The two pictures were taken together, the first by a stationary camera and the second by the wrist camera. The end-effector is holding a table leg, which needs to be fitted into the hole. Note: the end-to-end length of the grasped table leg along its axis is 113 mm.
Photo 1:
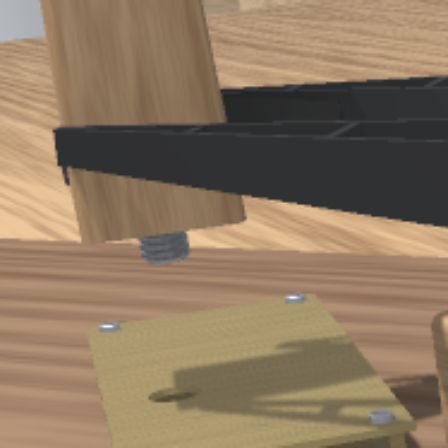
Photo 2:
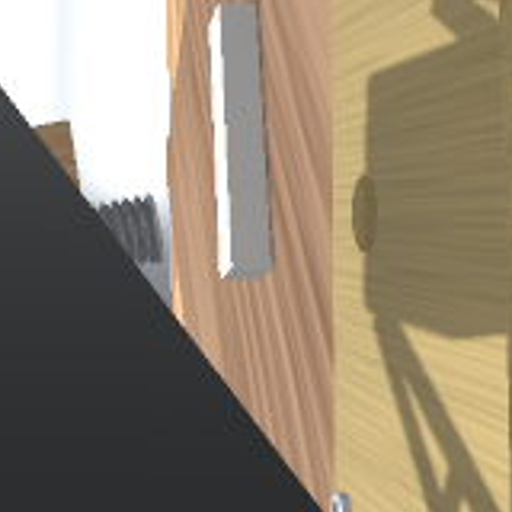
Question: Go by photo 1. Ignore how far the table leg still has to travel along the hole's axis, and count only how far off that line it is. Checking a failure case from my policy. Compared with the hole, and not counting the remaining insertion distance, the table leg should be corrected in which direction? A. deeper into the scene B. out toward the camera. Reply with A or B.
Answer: A
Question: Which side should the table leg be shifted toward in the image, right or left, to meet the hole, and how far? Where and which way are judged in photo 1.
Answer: Left, 3.6 mm
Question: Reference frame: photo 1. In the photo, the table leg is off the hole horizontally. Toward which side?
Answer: The right side
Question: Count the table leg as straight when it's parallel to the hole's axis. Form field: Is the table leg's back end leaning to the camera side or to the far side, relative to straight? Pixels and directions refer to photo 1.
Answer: The back end leans 10° to the camera side.
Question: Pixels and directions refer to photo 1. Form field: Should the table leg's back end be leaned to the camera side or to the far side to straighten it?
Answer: The back end should be leaned 10° to the far side.
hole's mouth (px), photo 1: [174, 393]
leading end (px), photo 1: [166, 255]
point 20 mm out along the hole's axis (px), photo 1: [156, 298]
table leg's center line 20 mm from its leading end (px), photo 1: [148, 157]
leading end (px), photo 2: [156, 228]
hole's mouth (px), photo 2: [364, 213]
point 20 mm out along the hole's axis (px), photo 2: [218, 209]
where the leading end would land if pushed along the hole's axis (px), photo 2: [372, 234]
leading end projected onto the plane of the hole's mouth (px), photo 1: [192, 394]
